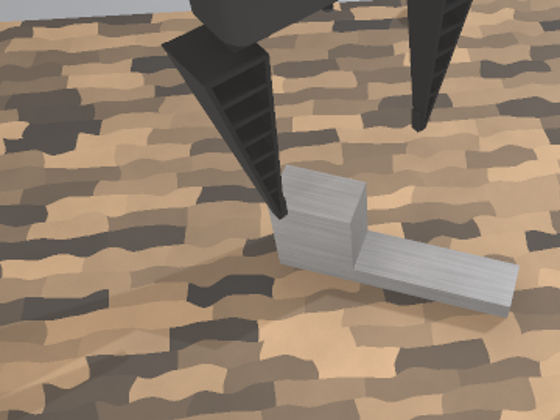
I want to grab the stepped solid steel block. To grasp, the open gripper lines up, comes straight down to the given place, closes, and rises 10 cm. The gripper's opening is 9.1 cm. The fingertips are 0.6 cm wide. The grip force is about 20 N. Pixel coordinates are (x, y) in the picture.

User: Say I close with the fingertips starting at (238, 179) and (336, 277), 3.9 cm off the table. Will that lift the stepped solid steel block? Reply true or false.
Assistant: false
